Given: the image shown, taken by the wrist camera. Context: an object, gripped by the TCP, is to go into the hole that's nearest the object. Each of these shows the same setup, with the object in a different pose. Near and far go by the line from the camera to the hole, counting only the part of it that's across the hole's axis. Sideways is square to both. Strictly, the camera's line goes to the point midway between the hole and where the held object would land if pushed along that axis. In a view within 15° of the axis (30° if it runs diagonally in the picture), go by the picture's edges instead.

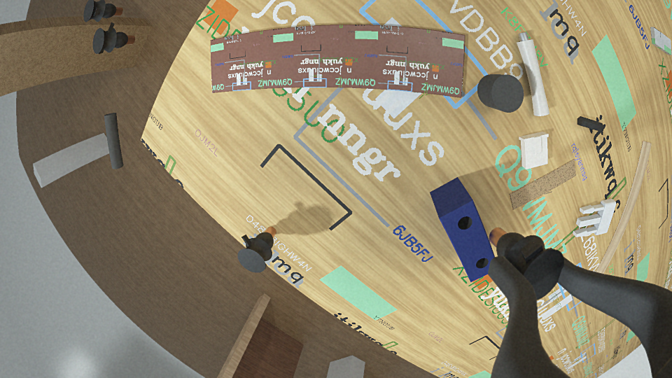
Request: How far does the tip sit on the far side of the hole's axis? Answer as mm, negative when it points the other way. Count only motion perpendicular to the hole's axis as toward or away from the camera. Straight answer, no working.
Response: -1.9

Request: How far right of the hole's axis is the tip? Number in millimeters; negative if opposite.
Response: +11.6

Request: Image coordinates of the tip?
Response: x=496, y=235

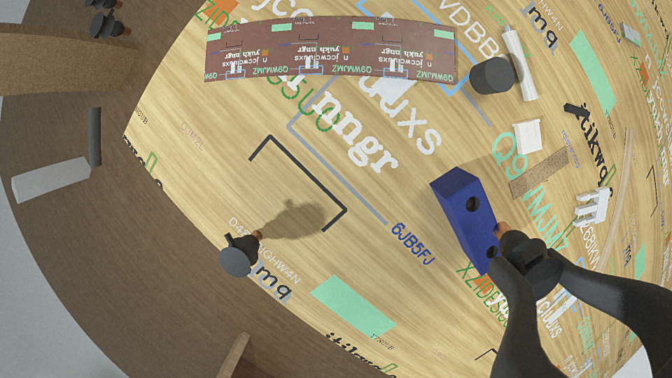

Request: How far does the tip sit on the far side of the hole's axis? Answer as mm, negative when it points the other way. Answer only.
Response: +8.4

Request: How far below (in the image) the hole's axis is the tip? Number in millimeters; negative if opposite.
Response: +0.5

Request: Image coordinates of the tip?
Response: x=500, y=228

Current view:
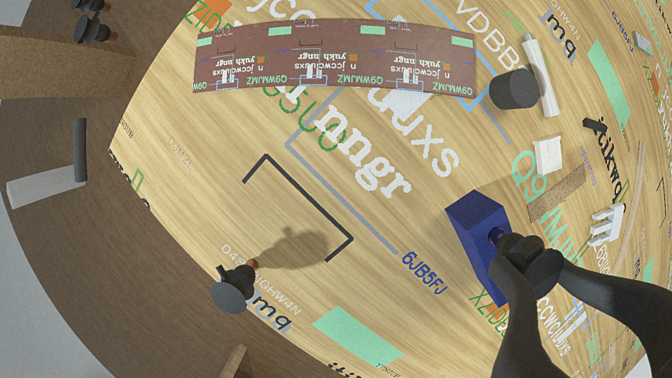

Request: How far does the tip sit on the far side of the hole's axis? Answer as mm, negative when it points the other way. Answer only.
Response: 0.0

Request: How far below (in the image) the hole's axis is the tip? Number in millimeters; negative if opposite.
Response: 0.0

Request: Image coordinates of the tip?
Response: x=496, y=235

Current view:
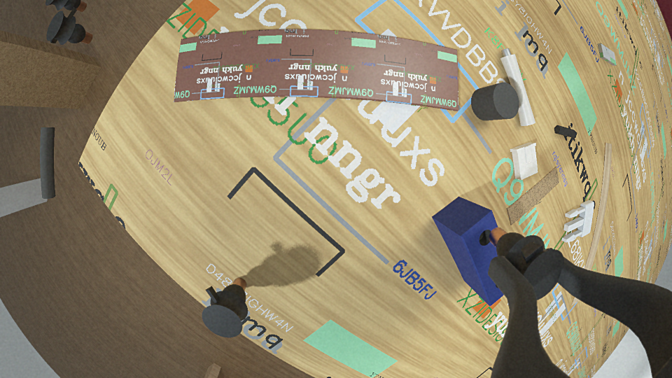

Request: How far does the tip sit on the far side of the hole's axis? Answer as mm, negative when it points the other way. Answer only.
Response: -3.2

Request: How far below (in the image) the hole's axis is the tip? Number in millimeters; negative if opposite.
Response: -3.6

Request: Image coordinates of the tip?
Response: x=496, y=235

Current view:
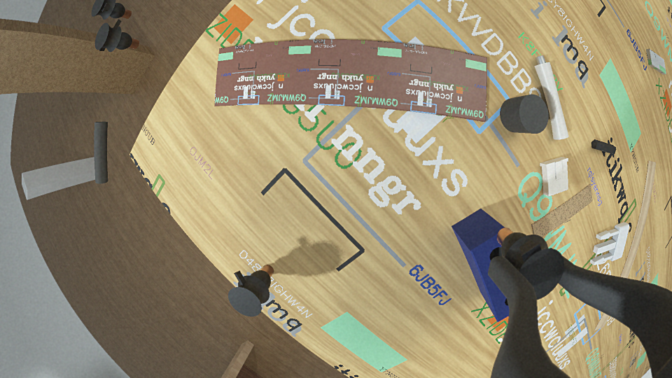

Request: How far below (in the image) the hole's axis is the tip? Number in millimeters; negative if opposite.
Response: -9.5

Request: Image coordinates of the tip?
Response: x=504, y=235

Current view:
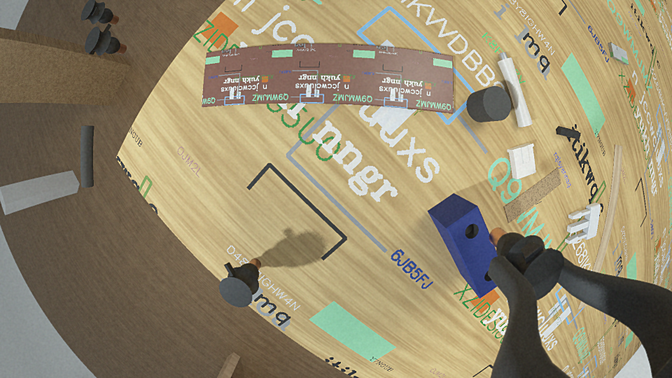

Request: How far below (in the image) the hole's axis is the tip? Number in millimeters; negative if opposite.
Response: -5.8

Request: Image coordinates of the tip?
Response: x=496, y=235

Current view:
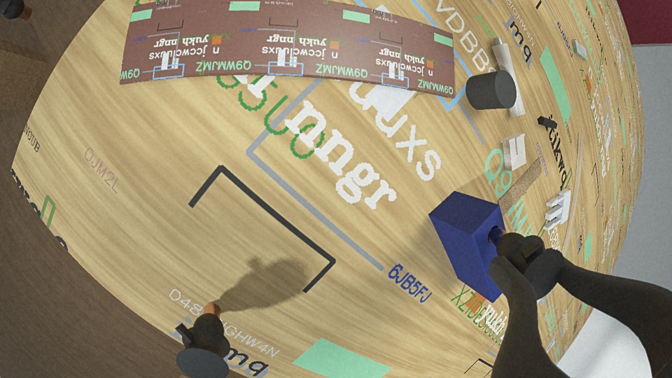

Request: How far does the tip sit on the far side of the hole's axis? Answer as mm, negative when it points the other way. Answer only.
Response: 0.0

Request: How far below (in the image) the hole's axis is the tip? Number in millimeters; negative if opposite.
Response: 0.0

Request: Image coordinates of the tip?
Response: x=496, y=235

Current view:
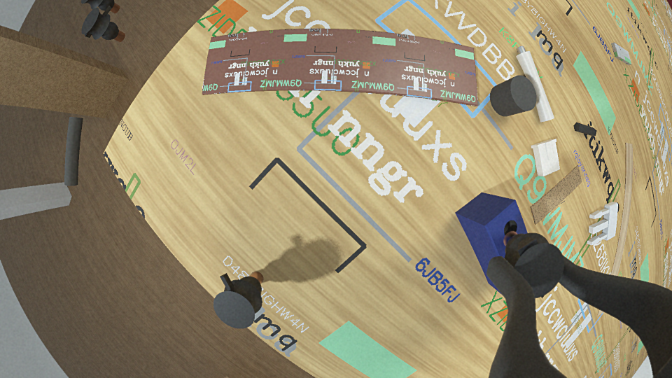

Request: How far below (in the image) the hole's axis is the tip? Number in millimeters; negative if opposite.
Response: +4.7

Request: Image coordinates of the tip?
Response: x=511, y=239
